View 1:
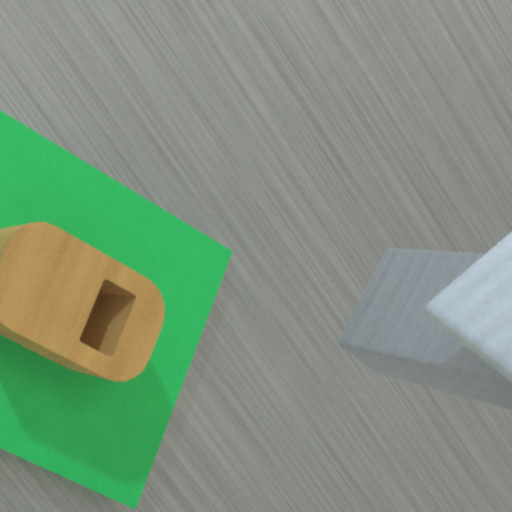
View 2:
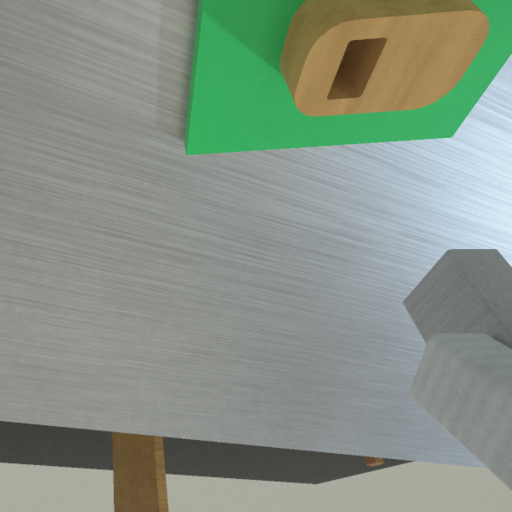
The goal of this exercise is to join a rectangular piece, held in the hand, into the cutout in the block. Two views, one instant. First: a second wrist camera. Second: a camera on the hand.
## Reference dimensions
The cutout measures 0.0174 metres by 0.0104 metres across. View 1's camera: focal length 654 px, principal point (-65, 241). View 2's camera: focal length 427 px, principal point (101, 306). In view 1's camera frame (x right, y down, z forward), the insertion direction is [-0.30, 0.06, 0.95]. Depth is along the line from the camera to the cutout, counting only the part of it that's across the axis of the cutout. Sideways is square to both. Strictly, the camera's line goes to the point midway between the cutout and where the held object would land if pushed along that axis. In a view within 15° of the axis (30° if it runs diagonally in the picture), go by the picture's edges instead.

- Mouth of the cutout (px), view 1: (108, 318)
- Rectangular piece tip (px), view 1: (382, 310)
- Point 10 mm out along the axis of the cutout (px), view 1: (131, 320)
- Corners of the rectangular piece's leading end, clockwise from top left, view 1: (386, 245), (429, 279), (379, 375), (334, 343)
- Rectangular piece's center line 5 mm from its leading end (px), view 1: (414, 316)
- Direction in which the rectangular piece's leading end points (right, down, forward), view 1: [-0.25, -0.05, 0.97]
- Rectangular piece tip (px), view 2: (445, 277)
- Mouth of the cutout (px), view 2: (355, 70)
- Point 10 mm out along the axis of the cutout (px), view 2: (367, 90)
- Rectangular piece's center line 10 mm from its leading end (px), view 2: (471, 313)
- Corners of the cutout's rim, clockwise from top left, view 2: (349, 40), (388, 37), (360, 97), (325, 99)
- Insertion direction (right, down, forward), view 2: [-0.01, -0.85, 0.53]
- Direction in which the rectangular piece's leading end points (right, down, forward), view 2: [0.00, -0.78, 0.63]
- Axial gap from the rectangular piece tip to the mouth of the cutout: 70.1 mm
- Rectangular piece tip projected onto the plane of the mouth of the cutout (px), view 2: (344, 90)
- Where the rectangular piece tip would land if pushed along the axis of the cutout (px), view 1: (119, 298)
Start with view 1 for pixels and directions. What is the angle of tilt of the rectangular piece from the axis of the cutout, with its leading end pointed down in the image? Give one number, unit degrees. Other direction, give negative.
-6
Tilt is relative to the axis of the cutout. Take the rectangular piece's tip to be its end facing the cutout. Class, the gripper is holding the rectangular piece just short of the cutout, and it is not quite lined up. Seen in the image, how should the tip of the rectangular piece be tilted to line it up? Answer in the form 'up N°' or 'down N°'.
down 6°
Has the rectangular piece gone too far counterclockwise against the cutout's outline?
No
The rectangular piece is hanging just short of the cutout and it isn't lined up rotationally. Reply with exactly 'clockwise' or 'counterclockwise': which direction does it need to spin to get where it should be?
counterclockwise
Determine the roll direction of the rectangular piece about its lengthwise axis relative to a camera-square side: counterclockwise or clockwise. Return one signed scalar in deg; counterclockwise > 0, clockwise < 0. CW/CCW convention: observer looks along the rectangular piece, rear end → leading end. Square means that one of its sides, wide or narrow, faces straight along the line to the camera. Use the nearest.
-22
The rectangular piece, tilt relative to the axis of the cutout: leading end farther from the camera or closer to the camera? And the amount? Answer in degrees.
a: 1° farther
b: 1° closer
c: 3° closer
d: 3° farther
d
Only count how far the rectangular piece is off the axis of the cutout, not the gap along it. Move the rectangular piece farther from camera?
No
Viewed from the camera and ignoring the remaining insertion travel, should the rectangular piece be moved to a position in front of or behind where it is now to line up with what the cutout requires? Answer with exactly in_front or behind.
in_front
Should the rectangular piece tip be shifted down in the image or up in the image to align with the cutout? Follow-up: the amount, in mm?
5.1 mm down
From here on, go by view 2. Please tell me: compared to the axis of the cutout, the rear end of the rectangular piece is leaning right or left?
Right
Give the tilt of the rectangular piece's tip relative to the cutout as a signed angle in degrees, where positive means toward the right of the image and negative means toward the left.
-5°
